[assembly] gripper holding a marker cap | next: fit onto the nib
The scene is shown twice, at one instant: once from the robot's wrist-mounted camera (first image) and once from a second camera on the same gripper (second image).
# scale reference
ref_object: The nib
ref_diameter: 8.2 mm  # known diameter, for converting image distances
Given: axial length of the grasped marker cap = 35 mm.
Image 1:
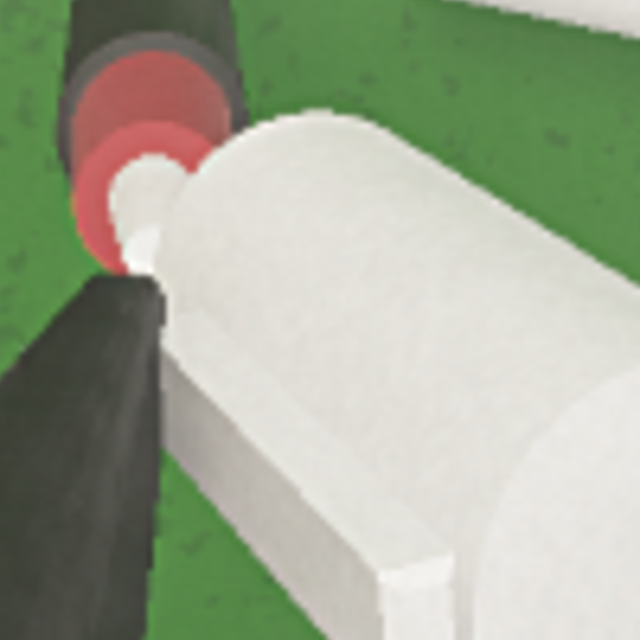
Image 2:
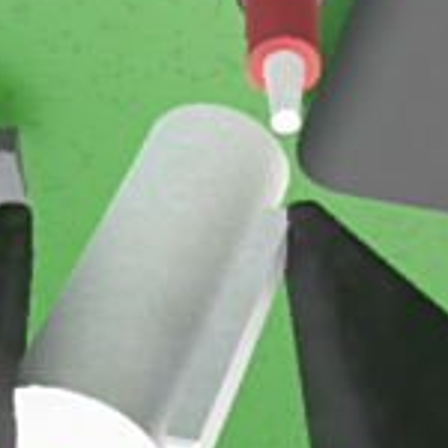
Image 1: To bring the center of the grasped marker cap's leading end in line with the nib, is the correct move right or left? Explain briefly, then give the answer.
Leading end at (303, 275), nib at (154, 254)
Gap along the axis ≈ 5.2 mm
Pushed straight on, it lands at (296, 239)
Its miss has a component of 143.4 px right
Scale that way ≈ 22.95 px/mm
Offset = 143.4 / 22.95 = 6.2 mm
Final answer: Left

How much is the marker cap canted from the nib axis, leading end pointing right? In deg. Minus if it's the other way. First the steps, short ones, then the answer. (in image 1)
Leading end at (303, 275)
30 mm back along its center line: (614, 531)
If it were straight, that would be at (359, 563)
The difference has a component of 260.3 px right
At about 31.81 px/mm, that's 260.3 / 31.81 = 8.2 mm
Its back end leans asin(8.2 / 30) = 16° that way, so its leading end points left
Final answer: -16
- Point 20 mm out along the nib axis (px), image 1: (155, 414)
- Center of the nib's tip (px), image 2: (285, 121)
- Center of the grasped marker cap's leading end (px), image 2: (218, 159)
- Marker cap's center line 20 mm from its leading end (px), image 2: (144, 312)
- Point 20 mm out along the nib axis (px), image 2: (289, 273)
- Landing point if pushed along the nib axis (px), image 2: (220, 123)
